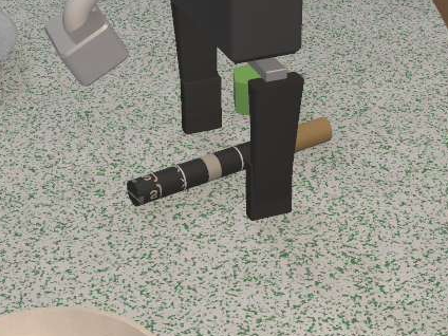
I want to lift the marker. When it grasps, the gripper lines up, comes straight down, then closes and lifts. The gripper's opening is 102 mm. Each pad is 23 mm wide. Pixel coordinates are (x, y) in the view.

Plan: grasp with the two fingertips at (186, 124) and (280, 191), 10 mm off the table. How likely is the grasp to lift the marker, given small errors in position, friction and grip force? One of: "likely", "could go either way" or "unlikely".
could go either way
